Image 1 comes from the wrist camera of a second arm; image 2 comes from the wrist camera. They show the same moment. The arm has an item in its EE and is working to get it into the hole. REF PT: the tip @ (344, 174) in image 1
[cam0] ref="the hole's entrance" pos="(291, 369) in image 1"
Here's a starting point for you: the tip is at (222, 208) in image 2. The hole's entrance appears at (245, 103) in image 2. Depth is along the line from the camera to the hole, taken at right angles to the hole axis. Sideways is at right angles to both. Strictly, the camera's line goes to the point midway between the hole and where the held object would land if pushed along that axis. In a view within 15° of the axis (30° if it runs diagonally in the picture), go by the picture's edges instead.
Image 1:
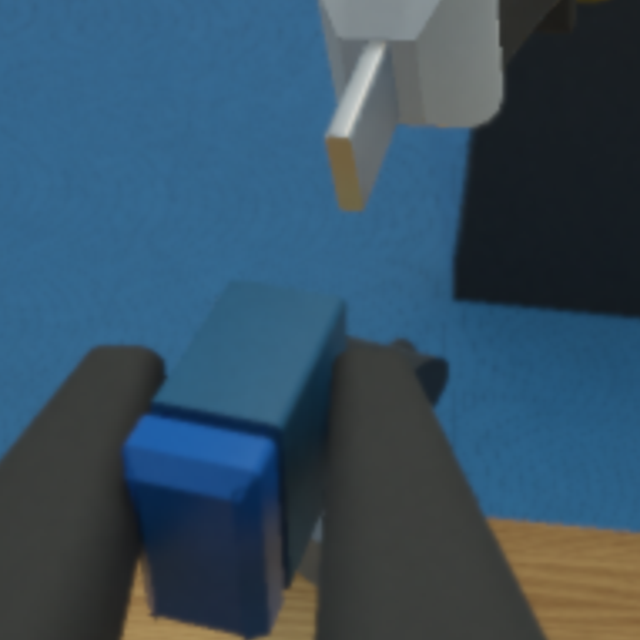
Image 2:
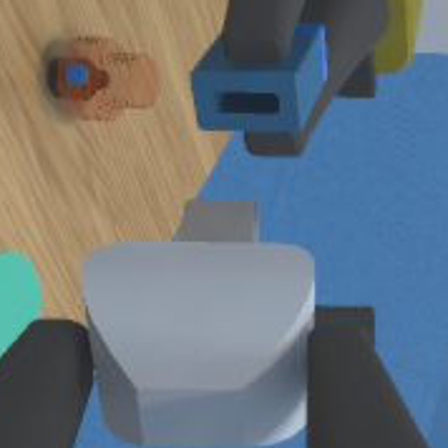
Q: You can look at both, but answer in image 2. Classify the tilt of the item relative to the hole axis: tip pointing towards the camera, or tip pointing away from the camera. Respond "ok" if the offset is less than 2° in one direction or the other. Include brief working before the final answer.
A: Tip at (222, 208)
30 mm back along its center line: (205, 324)
If it were straight, that would be at (160, 322)
The difference has a component of 17.2 px towards the camera
At about 5.49 px/mm, that's 17.2 / 5.49 = 3.1 mm
Its back end leans asin(3.1 / 30) = 6° that way, so its tip points away from the camera
=> away
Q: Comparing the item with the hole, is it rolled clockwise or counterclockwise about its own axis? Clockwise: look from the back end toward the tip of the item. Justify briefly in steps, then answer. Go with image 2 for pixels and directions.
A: Across its tip, its midline runs from (186, 207) to (257, 208)
Matched to the hole, that would run from (187, 210) to (257, 206)
So it's rolled about 5° clockwise
=> clockwise
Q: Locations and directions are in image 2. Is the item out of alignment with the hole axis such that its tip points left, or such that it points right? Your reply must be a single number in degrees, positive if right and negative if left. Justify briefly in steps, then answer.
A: Tip at (222, 208)
30 mm back along its center line: (205, 324)
If it were straight, that would be at (160, 322)
The difference has a component of 39.7 px right
At about 7.52 px/mm, that's 39.7 / 7.52 = 5.3 mm
Its back end leans asin(5.3 / 30) = 10° that way, so its tip points left
=> -10
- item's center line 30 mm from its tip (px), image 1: (405, 24)
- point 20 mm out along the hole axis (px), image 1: (347, 260)
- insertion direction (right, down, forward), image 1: [-0.27, 0.60, -0.75]
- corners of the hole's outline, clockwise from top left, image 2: (210, 91), (278, 93), (280, 114), (213, 112)
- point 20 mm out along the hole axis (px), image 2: (214, 154)
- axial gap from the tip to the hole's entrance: 31.1 mm
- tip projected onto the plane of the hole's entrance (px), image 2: (269, 121)
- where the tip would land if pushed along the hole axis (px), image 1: (254, 330)
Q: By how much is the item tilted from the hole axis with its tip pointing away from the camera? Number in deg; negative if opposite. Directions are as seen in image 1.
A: 11
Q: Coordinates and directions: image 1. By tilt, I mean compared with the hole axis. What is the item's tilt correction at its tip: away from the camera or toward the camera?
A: The tip needs 11° toward the camera.
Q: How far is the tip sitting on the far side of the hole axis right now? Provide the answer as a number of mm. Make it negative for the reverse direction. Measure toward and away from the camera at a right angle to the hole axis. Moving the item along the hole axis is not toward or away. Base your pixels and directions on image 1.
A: -2.3
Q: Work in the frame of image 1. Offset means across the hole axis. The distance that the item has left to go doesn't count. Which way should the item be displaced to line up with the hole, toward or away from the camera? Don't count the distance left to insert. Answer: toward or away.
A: away
